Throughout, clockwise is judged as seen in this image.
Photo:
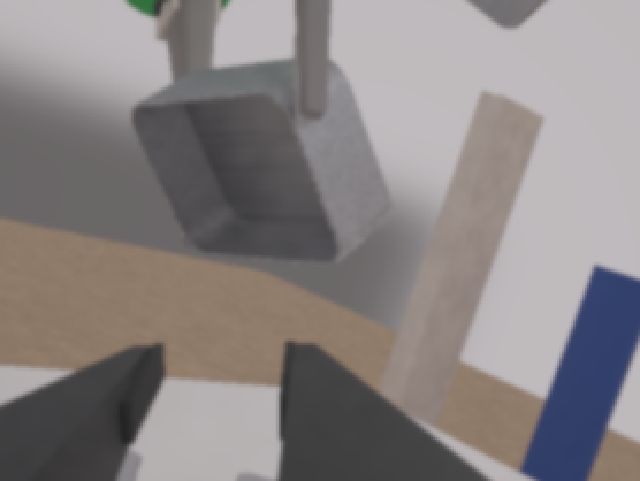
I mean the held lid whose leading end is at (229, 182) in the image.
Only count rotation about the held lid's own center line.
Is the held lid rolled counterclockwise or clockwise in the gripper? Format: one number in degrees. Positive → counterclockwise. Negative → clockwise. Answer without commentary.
-28
